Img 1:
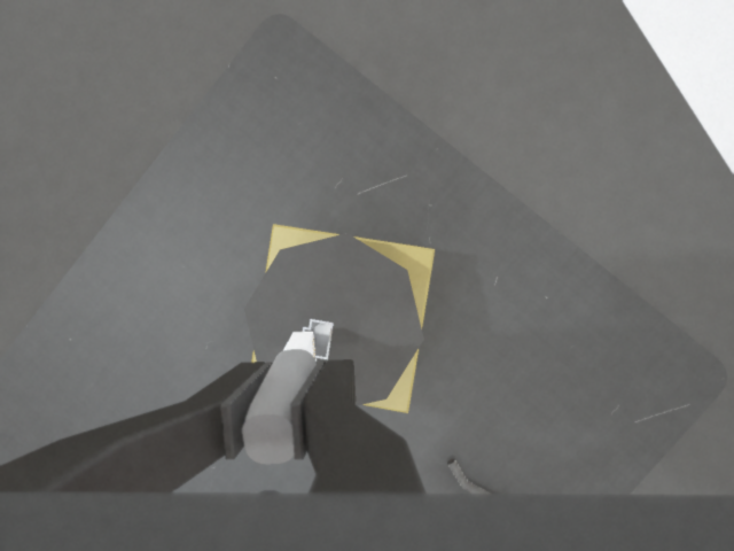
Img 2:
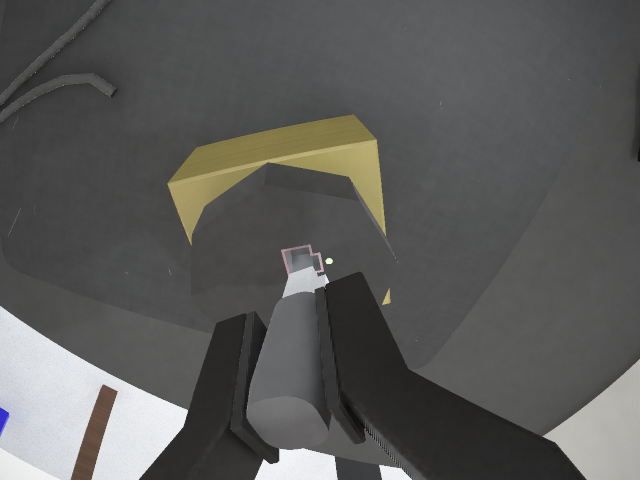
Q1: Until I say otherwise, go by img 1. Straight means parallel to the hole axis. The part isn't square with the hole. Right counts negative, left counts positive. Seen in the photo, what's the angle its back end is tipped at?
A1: -3.1°
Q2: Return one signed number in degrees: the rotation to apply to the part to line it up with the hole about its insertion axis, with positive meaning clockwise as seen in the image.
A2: 11.7
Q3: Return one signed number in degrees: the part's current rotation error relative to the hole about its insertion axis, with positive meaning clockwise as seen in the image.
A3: -11.7
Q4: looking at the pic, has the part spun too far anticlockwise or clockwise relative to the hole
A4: anticlockwise
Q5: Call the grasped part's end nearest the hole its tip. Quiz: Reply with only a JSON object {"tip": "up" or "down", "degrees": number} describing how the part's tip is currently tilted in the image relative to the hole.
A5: {"tip": "up", "degrees": 14.0}
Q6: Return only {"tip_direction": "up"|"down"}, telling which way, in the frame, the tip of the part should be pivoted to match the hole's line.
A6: {"tip_direction": "down"}
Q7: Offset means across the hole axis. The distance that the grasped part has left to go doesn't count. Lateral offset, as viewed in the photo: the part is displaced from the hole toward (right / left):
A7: Left
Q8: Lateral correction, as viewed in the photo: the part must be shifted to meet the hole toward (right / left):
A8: Right
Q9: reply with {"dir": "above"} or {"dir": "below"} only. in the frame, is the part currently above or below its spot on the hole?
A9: {"dir": "below"}
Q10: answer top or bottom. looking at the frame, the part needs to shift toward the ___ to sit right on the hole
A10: top
